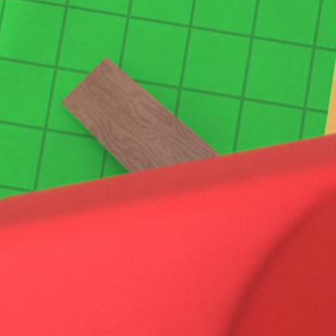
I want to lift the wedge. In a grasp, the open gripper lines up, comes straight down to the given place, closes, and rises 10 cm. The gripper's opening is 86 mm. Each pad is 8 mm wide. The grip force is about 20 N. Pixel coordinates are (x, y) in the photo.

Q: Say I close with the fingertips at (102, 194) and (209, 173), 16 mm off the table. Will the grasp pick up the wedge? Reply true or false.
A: false
